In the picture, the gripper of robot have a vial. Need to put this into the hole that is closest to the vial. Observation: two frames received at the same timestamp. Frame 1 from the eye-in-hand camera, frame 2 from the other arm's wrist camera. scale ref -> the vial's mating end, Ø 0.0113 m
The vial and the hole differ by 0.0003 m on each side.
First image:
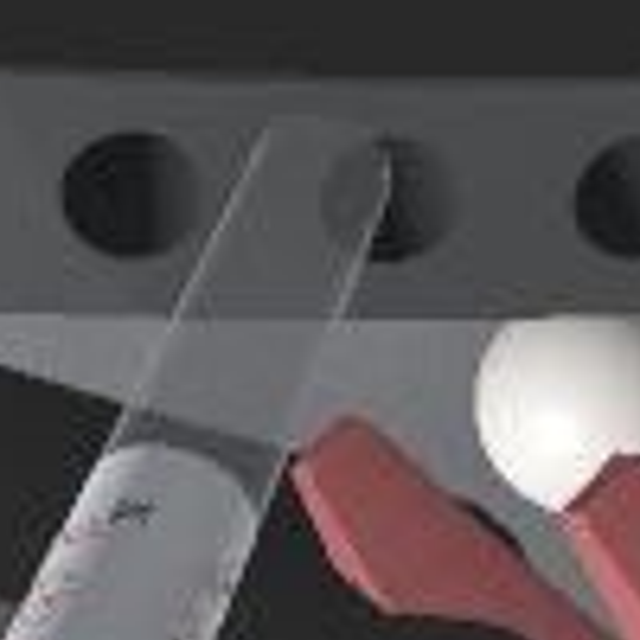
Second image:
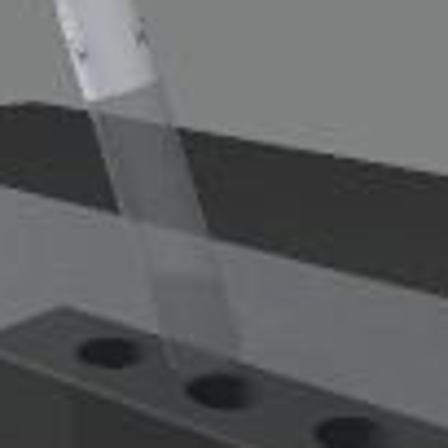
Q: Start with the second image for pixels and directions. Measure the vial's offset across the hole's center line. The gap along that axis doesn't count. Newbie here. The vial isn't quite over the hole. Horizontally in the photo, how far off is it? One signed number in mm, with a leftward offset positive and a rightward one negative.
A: +3 mm

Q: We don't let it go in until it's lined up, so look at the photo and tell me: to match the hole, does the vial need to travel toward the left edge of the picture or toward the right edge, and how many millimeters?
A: Toward the right edge, 3 mm

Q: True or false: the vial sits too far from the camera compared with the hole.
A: True

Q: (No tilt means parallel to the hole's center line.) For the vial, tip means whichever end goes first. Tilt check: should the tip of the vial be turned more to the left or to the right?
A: left

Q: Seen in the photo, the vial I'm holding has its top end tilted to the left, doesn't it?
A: Yes

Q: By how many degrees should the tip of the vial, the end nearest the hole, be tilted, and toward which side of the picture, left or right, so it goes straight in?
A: 20° to the left

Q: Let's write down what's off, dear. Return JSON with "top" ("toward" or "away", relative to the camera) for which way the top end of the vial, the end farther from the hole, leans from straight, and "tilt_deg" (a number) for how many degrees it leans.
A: {"top": "away", "tilt_deg": 2}

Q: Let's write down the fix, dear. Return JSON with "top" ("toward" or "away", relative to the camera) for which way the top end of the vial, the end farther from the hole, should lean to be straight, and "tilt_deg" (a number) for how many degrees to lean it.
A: {"top": "toward", "tilt_deg": 2}

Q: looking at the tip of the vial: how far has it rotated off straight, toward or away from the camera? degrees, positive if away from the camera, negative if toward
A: -2°
